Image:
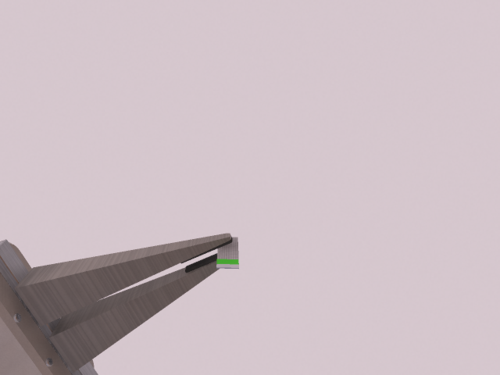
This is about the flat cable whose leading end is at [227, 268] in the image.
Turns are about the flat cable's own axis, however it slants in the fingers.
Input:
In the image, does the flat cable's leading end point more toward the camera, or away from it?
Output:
Toward
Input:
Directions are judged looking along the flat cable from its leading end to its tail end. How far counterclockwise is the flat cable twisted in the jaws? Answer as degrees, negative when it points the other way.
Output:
-27
